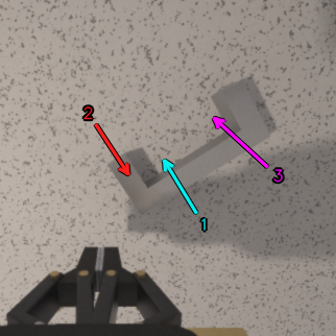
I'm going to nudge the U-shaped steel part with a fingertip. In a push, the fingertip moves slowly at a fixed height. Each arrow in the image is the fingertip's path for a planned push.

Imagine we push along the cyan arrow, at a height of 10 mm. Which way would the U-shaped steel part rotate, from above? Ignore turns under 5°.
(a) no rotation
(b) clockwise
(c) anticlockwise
b
